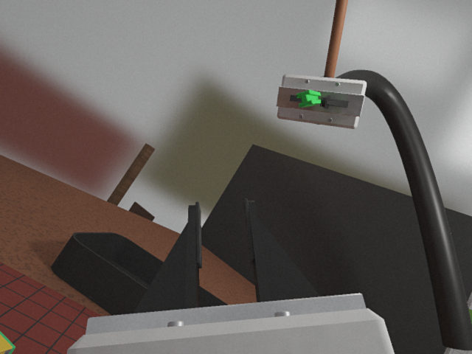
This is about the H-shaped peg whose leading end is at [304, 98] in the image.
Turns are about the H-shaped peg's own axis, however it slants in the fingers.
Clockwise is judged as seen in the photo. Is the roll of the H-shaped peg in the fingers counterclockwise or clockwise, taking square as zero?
counterclockwise

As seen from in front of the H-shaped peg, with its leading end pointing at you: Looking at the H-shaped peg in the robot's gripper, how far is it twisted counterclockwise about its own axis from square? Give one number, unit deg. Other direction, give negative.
23

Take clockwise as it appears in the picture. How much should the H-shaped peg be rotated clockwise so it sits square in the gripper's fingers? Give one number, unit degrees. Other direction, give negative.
23
